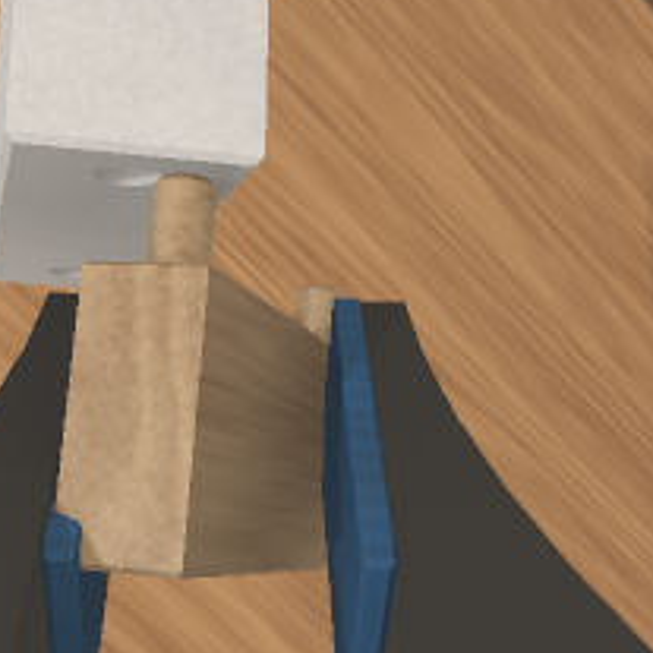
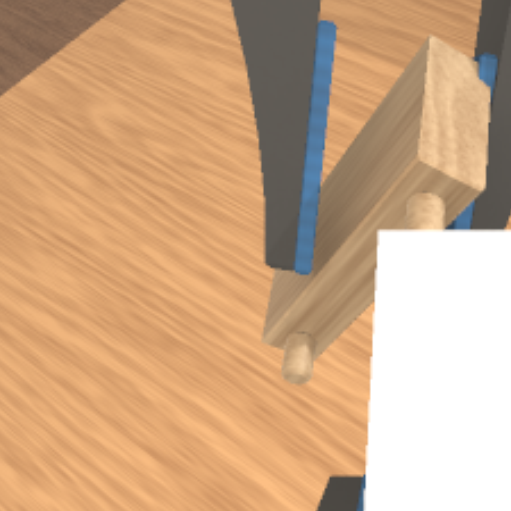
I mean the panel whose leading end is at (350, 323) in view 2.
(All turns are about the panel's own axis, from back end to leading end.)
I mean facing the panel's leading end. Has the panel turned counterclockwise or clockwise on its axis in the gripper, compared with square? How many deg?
clockwise, 20 degrees
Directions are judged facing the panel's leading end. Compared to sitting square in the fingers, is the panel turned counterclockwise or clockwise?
clockwise
